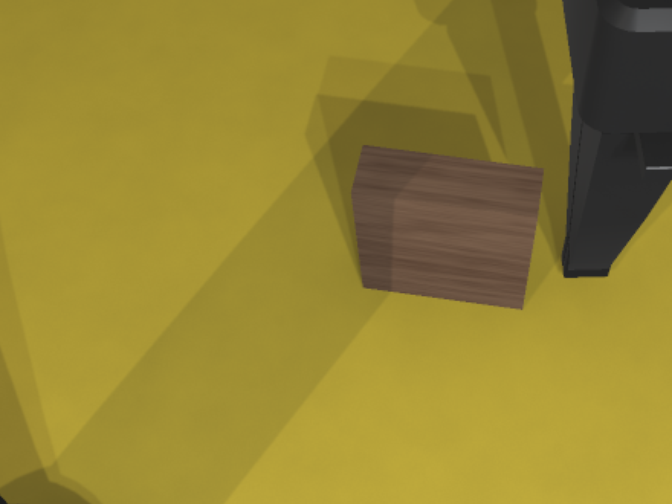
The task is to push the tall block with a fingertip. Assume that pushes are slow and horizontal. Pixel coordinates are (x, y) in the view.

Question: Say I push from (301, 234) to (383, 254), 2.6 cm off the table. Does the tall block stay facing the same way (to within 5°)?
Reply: No
